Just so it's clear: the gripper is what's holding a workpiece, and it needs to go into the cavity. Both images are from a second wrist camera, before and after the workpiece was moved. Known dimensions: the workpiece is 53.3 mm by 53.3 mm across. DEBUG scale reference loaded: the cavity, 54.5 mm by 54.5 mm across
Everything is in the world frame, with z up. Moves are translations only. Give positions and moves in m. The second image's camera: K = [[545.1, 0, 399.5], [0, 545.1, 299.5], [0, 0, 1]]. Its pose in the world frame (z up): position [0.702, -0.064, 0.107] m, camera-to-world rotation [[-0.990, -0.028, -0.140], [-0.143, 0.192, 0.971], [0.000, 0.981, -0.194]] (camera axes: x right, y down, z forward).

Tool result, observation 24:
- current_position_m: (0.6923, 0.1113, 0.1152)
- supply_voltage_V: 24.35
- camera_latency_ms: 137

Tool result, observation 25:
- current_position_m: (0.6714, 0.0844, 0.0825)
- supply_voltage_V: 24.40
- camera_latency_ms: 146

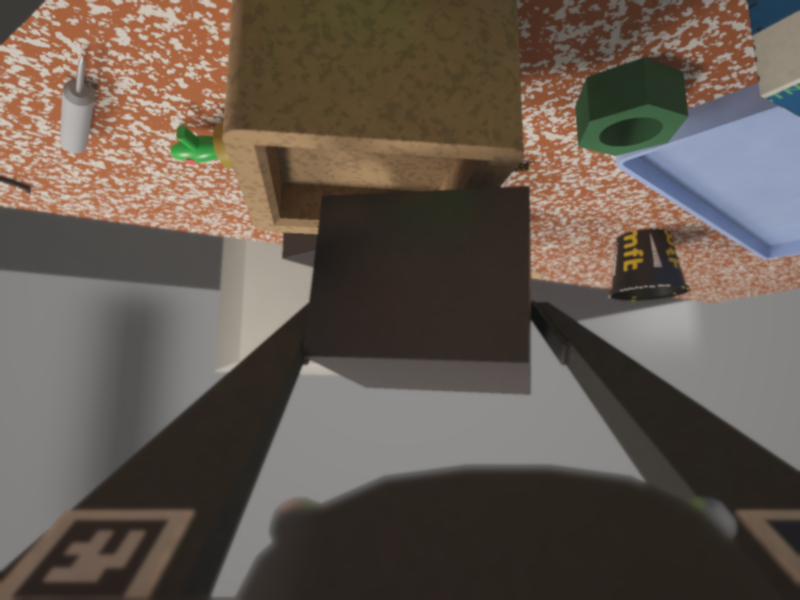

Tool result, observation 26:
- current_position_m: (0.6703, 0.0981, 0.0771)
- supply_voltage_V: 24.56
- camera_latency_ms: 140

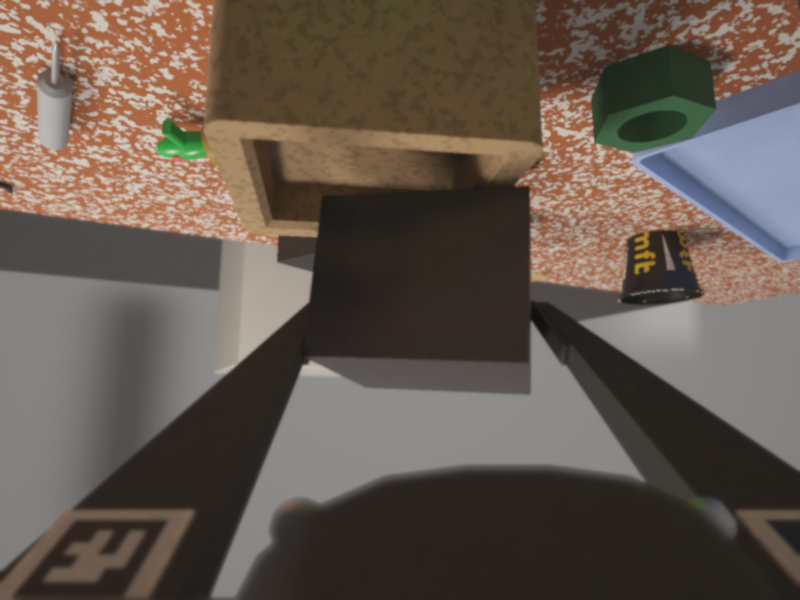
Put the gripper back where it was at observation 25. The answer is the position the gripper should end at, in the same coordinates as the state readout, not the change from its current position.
(0.6714, 0.0844, 0.0825)
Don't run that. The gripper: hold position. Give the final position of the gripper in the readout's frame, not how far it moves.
(0.6703, 0.0981, 0.0771)
